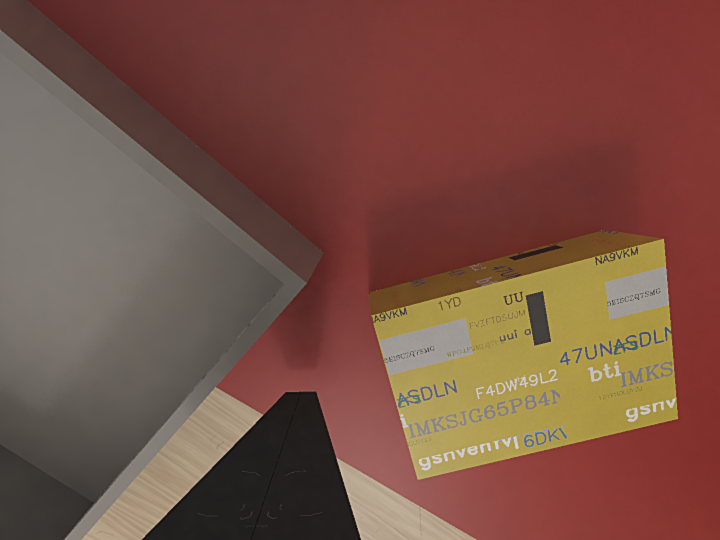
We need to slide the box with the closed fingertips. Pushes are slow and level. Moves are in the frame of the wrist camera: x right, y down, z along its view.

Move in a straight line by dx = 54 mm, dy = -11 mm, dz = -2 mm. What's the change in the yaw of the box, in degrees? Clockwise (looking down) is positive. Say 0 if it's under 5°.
0

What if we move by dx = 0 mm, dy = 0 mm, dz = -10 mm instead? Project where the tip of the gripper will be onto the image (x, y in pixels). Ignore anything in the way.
[297, 412]

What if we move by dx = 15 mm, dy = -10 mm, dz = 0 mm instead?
[341, 375]

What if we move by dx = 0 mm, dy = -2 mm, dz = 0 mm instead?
[302, 397]

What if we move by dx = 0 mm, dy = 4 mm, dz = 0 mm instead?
[303, 412]
